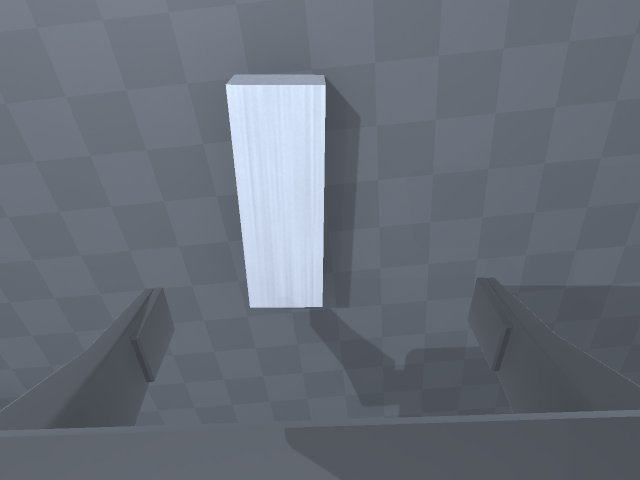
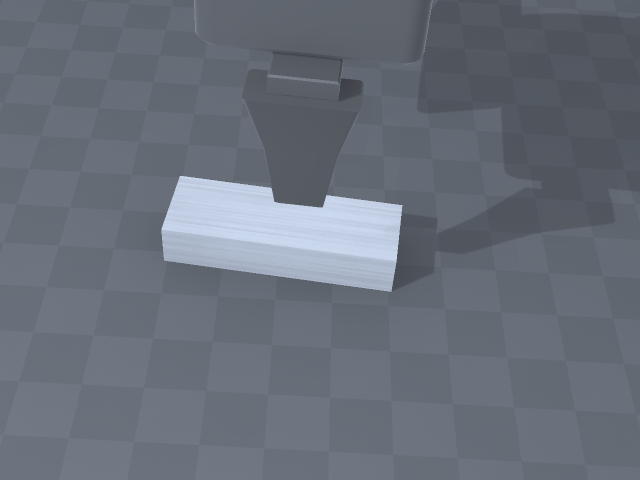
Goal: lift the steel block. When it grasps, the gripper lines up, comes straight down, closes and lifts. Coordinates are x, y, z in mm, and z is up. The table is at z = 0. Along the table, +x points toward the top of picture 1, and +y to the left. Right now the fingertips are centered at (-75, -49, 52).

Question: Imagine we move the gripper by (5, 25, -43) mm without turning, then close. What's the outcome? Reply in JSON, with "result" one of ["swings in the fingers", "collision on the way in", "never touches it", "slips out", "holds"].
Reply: {"result": "holds"}
